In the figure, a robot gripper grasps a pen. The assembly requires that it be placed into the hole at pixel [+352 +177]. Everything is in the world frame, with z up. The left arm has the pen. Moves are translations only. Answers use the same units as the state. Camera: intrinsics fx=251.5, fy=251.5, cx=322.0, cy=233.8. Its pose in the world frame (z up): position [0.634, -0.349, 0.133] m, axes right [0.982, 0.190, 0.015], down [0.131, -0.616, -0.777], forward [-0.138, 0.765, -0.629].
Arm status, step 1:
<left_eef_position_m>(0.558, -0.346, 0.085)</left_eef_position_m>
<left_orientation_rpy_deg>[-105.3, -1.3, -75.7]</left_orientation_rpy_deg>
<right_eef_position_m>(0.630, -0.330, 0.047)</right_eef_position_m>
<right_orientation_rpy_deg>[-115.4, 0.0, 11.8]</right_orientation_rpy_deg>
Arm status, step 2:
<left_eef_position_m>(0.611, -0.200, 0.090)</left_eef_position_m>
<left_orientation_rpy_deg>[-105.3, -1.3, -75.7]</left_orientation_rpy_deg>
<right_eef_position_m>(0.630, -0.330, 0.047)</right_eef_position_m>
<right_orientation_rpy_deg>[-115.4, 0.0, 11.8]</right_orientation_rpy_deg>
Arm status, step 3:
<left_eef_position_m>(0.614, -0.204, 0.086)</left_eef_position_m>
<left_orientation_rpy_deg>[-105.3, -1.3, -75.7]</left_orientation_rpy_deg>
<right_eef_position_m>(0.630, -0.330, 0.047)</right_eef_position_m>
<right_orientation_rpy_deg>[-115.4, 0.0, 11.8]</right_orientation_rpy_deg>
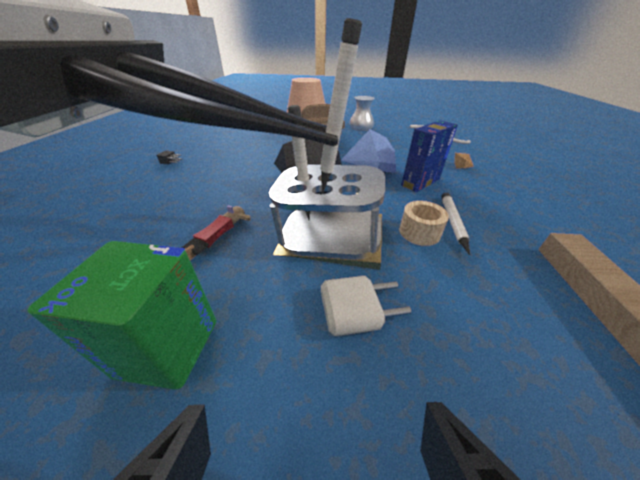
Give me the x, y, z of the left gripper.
(0.614, -0.204, 0.086)

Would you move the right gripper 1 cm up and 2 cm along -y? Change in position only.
(0.000, -0.020, 0.010)

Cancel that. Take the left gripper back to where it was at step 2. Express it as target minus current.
(-0.003, 0.004, 0.004)
